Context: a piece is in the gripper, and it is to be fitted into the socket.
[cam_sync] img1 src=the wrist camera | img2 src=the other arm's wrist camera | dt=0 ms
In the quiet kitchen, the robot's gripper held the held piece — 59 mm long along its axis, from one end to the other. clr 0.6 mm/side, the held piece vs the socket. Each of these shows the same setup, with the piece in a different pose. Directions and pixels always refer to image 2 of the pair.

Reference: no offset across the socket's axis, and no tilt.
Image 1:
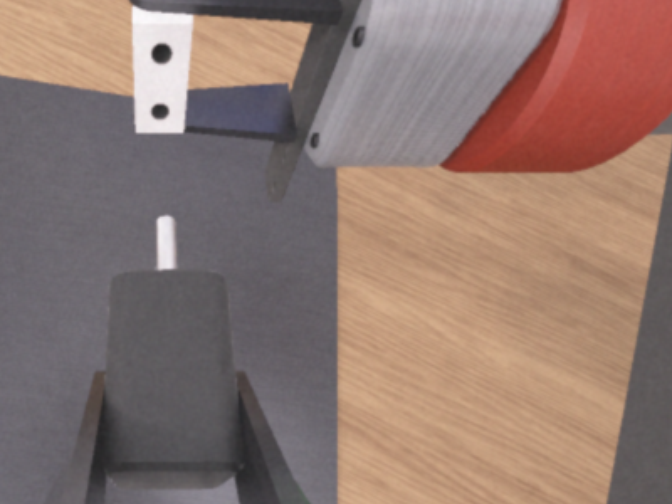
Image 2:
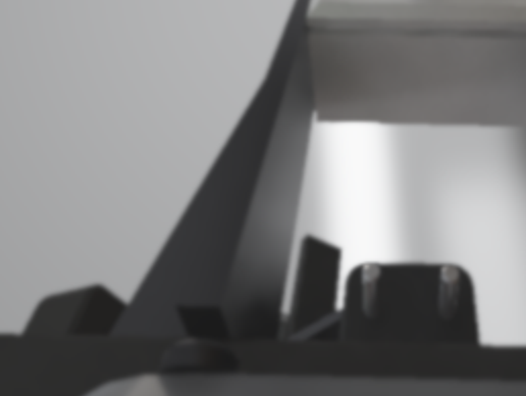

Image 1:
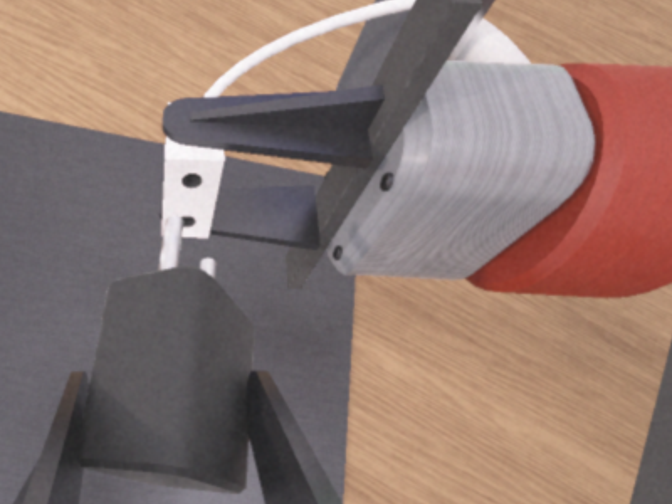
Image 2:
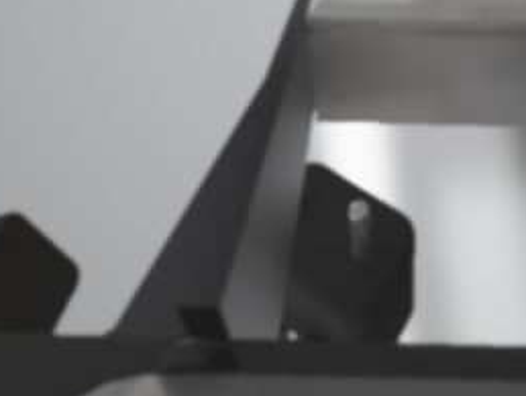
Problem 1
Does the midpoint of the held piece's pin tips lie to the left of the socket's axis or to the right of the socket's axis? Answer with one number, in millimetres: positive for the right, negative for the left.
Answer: -19.4
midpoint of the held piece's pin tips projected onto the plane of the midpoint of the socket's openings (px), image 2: (314, 84)
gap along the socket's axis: 29.4 mm

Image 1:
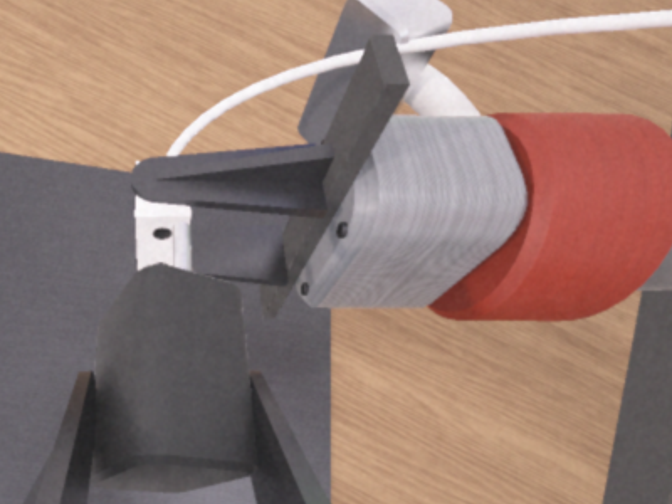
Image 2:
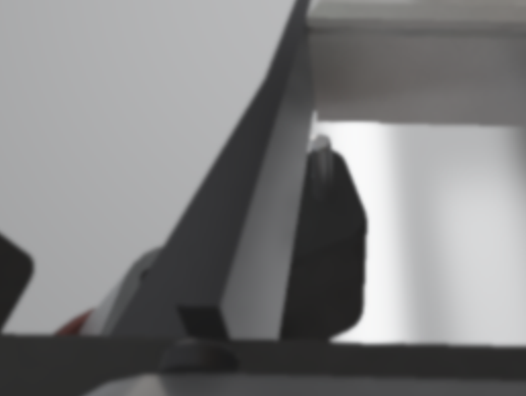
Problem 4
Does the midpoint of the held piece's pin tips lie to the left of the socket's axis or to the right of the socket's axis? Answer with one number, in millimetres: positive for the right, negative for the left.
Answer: -28.2
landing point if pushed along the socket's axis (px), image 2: (264, 83)
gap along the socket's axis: 19.7 mm

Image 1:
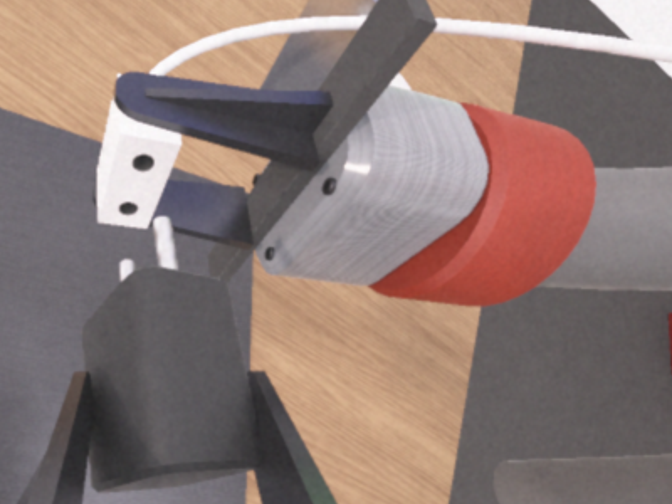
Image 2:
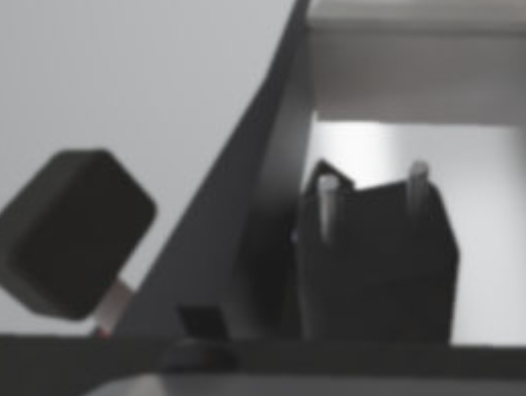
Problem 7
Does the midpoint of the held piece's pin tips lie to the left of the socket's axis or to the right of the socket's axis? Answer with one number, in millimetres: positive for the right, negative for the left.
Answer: -8.6
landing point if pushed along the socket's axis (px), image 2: (373, 82)
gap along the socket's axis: 26.3 mm

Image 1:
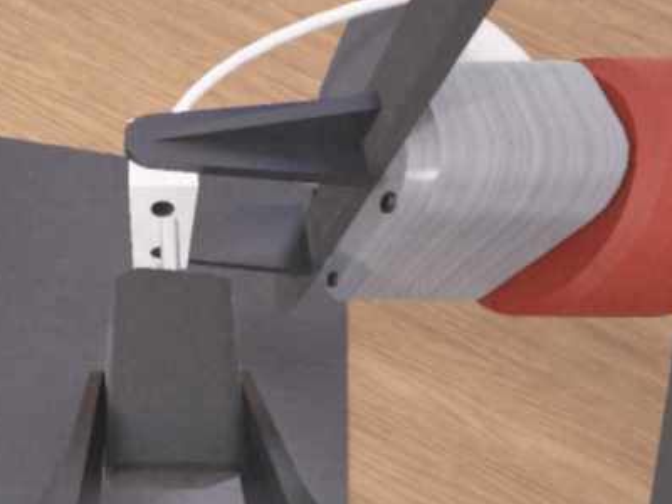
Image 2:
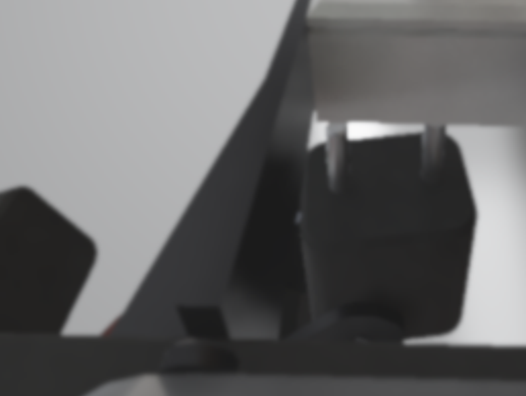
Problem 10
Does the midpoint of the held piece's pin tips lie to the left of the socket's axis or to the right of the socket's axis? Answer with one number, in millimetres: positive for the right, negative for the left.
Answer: -6.2
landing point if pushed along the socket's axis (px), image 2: (386, 87)
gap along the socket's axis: 8.8 mm

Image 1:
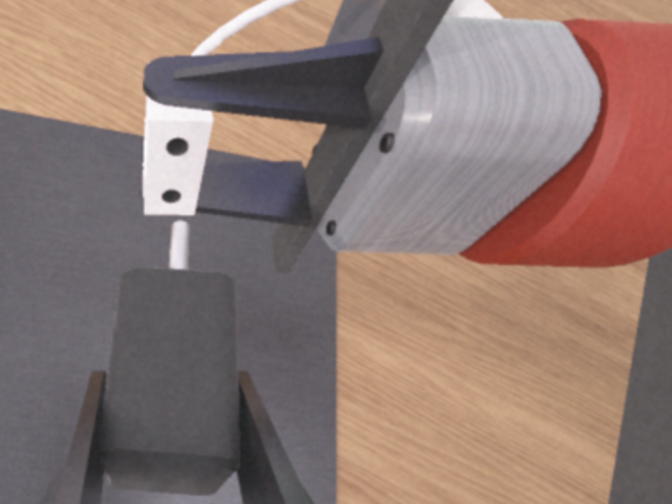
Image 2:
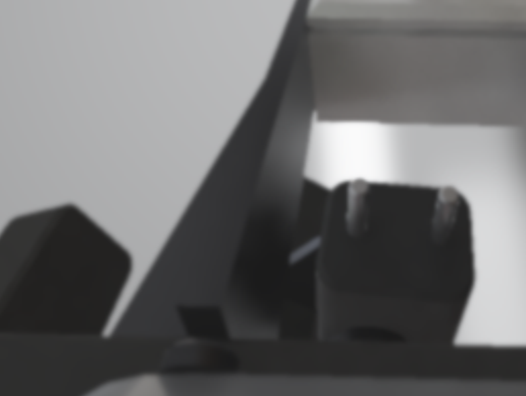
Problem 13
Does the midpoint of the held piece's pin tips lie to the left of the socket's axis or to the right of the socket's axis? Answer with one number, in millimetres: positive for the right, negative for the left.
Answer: -2.3
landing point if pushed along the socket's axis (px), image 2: (408, 88)
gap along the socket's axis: 29.3 mm
